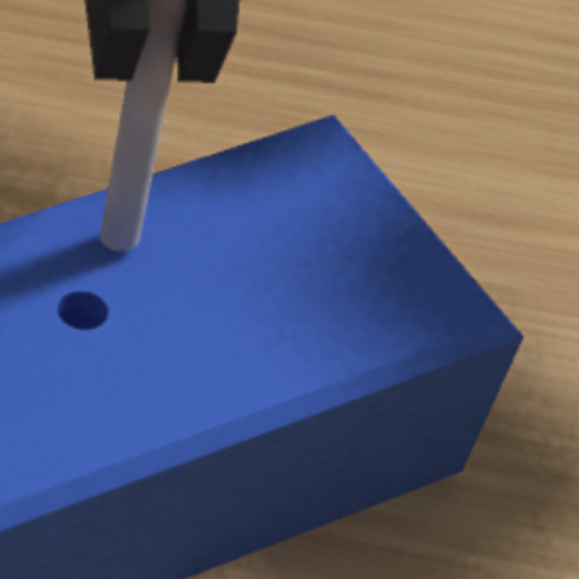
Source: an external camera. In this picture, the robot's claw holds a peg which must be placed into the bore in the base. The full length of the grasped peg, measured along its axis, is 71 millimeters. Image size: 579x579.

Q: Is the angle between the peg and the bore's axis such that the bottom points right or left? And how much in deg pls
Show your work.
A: Bottom at [119, 238]
30 mm back along its center line: [155, 45]
If it were straight, that would be at [155, 45]
The difference has a component of 0.5 px left
At about 9.39 px/mm, that's 0.5 / 9.39 = 0.1 mm
Its tail end leans asin(0.1 / 30) = 0° that way
=> 0°

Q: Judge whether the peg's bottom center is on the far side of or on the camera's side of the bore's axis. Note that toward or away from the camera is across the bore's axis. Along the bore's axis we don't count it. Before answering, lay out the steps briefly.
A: Bottom at [119, 238], bore at [82, 310]
Gap along the axis ≈ 1.1 mm
Pushed straight in, it lands at [118, 245]
Its miss has a component of 69.9 px away from the camera
Scale that way ≈ 6.22 px/mm
Offset = 69.9 / 6.22 = 11.2 mm
=> Far side

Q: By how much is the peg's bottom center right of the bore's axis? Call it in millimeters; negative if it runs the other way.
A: 2.7

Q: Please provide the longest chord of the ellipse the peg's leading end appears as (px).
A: 40 px

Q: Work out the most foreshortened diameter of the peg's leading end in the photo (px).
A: 29 px

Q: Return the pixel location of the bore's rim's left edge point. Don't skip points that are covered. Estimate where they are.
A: [57, 306]

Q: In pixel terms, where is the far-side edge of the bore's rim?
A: [86, 291]

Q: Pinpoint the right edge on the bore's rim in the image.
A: [108, 314]

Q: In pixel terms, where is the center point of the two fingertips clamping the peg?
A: [163, 56]

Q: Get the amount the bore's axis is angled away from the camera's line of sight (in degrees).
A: 42°

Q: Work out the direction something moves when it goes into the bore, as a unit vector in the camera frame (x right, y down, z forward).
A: [-0.01, 0.59, 0.81]

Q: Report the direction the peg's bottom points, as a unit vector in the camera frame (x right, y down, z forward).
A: [-0.01, 0.59, 0.81]

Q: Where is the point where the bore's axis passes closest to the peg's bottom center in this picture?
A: [84, 303]

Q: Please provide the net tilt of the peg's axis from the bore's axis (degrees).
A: 0°
